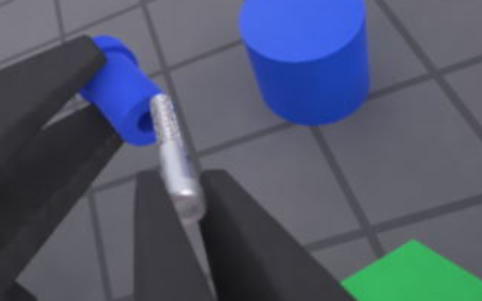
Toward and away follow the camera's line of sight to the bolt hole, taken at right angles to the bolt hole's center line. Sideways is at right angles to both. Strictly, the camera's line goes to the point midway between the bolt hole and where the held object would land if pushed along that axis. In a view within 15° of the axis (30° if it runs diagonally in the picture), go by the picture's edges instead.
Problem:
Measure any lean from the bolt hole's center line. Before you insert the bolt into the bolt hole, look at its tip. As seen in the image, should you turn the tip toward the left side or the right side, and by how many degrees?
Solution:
The left side, 17 degrees
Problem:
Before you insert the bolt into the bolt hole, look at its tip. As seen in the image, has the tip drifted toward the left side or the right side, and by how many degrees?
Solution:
The right side, 17 degrees
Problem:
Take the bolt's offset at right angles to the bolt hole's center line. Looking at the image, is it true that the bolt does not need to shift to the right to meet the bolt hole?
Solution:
Yes
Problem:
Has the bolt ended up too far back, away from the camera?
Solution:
No
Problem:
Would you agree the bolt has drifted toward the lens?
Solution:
Yes
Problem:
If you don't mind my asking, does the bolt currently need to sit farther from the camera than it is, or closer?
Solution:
farther
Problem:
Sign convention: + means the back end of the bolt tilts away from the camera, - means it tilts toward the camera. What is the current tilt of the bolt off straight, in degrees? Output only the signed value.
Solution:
-15
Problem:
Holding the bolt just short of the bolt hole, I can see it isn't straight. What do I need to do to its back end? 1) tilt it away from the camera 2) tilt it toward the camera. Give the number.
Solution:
1
